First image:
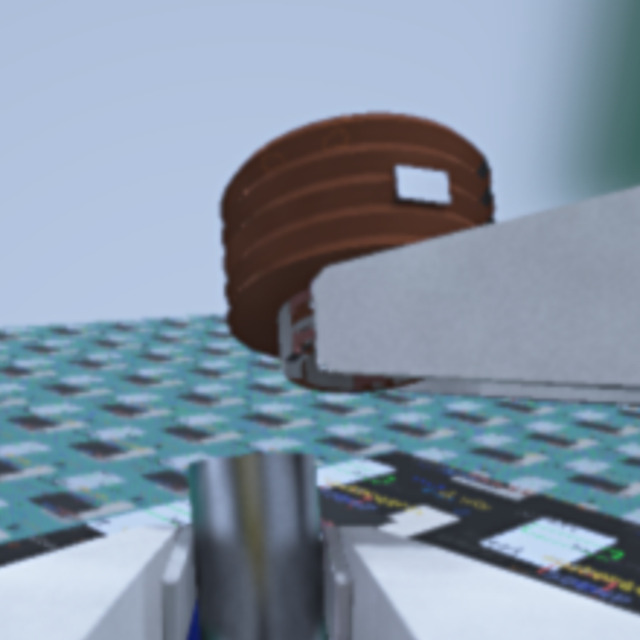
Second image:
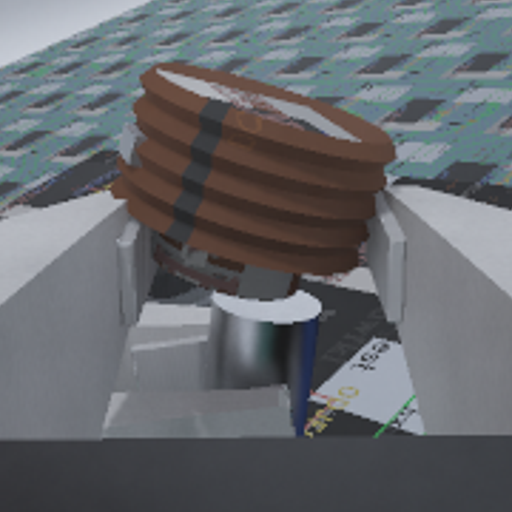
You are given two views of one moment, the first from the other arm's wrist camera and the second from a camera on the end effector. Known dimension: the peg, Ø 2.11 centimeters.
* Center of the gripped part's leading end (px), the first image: (367, 364)
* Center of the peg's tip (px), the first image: (251, 460)
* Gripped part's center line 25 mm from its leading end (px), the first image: (355, 215)
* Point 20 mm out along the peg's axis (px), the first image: (242, 338)
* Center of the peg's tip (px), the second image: (267, 301)
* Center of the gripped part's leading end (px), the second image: (222, 266)
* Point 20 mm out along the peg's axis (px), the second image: (279, 200)
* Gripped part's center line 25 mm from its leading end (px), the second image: (266, 124)
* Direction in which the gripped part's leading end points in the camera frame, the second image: [-0.29, 0.92, 0.27]
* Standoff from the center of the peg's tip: 13 mm
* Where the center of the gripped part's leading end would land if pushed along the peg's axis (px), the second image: (215, 335)
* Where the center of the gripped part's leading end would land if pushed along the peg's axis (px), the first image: (373, 446)

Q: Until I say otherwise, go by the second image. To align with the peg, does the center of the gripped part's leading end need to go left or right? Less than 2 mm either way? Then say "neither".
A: Right

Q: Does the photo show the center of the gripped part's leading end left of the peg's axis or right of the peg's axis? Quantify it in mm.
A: Left, 9 mm

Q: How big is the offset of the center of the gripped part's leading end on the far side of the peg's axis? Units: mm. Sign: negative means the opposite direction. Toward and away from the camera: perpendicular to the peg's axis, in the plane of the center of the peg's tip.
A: -19

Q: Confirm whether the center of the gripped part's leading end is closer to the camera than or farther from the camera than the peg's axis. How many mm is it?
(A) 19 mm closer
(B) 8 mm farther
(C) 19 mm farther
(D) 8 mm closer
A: A

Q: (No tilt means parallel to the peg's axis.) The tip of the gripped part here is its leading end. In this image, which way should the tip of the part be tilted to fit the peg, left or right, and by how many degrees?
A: Right, 10.6 degrees

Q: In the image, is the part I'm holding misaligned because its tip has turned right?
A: No

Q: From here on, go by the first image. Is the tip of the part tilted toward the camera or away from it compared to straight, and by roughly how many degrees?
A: Toward the camera, 10.6°

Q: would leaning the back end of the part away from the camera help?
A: no
